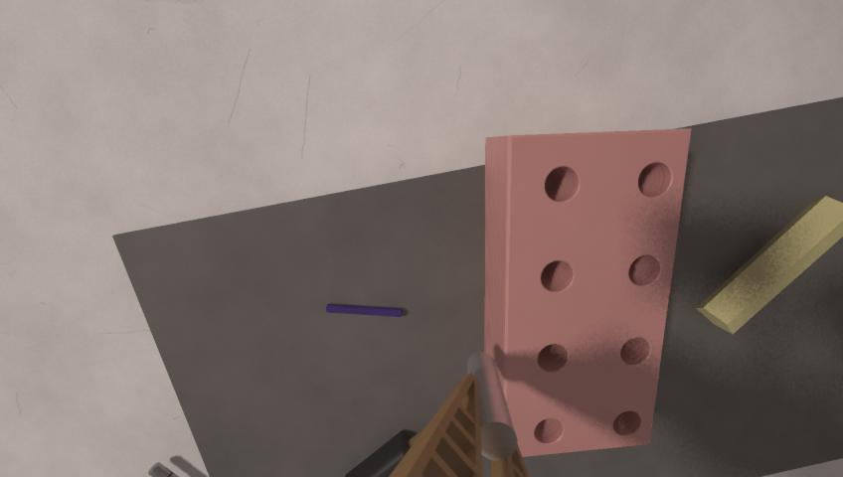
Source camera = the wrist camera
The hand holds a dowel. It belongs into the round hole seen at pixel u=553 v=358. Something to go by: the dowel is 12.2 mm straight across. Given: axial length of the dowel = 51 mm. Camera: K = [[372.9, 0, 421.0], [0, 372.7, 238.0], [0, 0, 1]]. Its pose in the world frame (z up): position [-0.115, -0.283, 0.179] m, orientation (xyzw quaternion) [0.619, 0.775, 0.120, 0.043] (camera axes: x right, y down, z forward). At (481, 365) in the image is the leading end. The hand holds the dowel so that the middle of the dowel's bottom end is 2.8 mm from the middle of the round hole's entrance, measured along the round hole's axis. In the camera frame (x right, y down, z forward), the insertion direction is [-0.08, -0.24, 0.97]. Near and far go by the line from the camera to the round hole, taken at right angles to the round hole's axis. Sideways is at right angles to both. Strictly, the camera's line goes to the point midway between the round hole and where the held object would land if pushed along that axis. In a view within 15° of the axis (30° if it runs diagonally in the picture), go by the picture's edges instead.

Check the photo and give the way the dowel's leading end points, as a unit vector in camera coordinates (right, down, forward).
[0.07, -0.10, 0.99]
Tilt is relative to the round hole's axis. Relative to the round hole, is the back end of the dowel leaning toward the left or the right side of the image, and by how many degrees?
Toward the left side, 3 degrees
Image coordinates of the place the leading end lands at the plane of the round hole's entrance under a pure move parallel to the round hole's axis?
(479, 361)
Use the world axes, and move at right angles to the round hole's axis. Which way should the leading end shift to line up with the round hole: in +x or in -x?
-x
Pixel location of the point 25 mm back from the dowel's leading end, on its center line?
(487, 395)
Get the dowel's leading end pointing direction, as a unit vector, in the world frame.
[0.10, 0.18, -0.98]
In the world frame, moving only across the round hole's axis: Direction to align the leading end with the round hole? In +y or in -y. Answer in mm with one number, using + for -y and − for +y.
-32.4
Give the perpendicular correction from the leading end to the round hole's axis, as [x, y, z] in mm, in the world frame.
[-7.5, 32.4, 0.0]
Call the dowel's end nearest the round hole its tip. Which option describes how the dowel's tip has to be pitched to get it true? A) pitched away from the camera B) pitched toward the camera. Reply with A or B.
B
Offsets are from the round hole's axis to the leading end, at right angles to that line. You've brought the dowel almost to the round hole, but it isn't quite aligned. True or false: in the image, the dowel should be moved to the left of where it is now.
False
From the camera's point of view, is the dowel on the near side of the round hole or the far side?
The near side.
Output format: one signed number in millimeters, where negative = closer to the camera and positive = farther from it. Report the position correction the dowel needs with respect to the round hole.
17.0
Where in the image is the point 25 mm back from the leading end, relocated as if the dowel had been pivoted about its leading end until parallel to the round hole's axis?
(497, 404)
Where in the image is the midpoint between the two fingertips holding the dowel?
(484, 395)
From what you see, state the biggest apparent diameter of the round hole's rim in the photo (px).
31
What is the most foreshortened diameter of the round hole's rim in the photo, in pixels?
27
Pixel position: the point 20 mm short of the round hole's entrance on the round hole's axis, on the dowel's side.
(574, 386)
